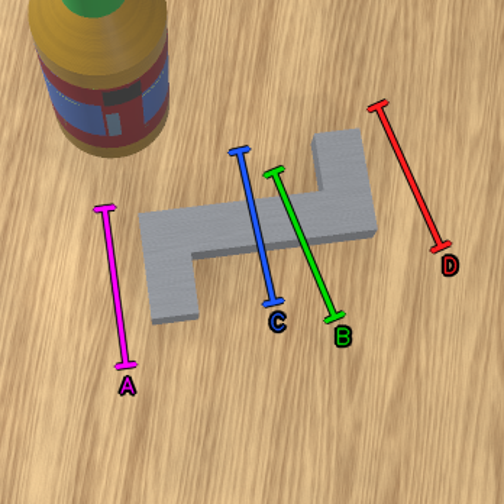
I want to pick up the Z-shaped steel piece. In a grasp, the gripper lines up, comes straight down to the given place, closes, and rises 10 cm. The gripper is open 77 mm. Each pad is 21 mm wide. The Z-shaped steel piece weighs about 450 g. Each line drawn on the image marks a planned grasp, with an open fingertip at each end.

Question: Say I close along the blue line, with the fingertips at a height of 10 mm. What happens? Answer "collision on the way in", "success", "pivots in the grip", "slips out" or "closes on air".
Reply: success
